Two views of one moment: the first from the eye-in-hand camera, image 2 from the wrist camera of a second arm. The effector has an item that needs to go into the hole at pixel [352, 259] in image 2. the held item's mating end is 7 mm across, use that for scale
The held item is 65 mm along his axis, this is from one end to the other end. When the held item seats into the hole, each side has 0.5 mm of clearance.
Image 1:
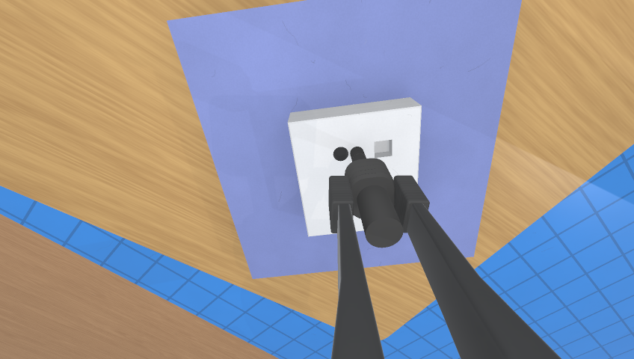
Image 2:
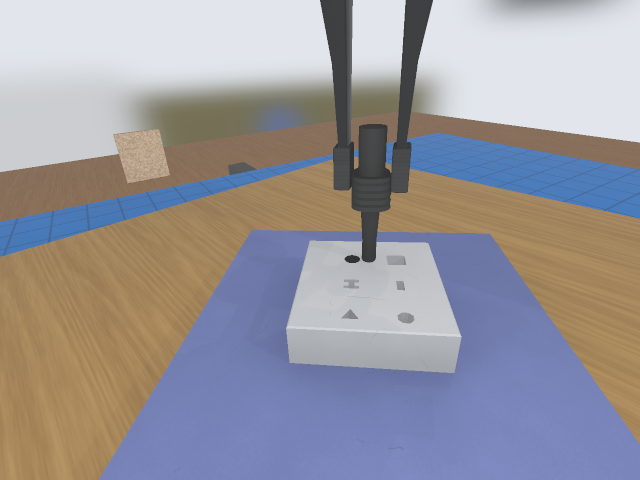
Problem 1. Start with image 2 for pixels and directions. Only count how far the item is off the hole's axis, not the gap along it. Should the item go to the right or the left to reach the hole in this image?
The left
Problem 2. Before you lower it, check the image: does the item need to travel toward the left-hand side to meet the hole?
Yes
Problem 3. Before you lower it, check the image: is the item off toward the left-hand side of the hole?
No
